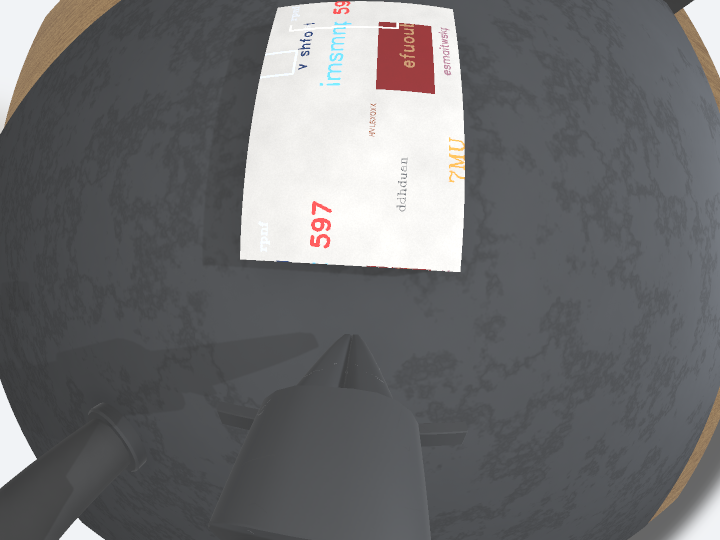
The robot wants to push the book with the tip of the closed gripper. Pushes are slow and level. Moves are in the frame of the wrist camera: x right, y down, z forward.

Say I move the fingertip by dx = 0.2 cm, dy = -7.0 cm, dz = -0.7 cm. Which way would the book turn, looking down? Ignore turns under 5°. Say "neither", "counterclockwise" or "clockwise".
neither
